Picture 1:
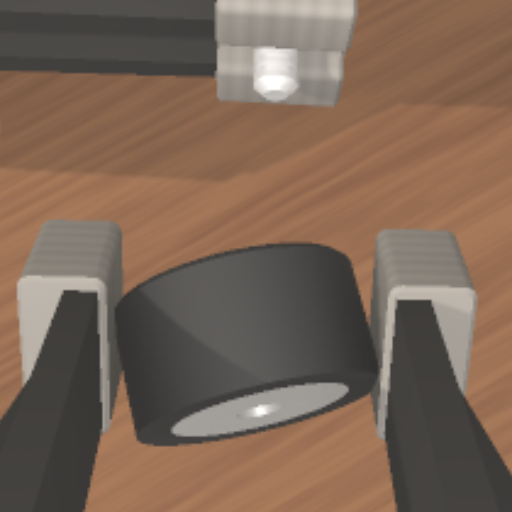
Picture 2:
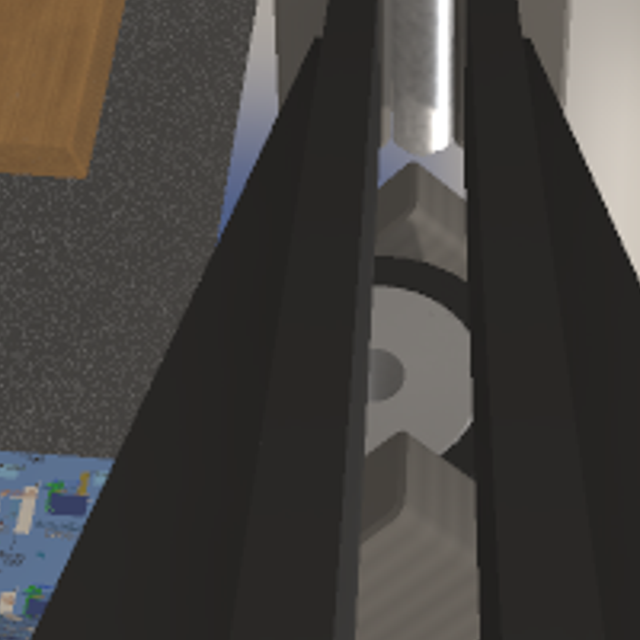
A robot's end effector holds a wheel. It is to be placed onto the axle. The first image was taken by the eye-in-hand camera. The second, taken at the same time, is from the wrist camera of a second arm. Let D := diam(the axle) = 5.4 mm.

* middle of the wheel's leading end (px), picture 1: (231, 287)
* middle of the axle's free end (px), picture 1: (275, 95)
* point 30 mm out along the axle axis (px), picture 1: (270, 336)
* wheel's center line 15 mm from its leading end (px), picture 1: (260, 410)
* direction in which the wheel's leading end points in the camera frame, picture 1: [-0.23, -0.93, 0.30]
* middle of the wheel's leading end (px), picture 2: (375, 375)
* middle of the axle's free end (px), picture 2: (421, 146)
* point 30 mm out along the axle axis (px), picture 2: (419, 394)
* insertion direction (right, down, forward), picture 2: [0.02, -0.89, -0.46]
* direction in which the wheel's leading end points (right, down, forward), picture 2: [0.02, -0.75, -0.67]
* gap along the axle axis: 23 mm
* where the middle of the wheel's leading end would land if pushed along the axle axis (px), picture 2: (373, 177)
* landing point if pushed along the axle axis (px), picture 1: (236, 109)

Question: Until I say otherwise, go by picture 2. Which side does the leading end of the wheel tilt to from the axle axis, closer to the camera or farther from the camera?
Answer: closer

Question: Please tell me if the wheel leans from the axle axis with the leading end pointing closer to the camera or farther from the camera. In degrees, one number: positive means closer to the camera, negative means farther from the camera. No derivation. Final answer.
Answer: 15

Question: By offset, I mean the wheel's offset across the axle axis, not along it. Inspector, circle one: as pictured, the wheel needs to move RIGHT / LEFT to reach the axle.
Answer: Right

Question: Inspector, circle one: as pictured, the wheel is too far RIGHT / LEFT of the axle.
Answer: Left

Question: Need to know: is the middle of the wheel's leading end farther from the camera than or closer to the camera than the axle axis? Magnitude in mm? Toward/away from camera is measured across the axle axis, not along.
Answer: closer, 5 mm

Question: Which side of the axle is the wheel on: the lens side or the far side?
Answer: the lens side

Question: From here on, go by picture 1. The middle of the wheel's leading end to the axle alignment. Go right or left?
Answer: right

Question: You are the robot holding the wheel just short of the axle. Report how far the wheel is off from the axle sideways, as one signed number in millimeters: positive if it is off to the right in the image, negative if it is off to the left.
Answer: -5 mm
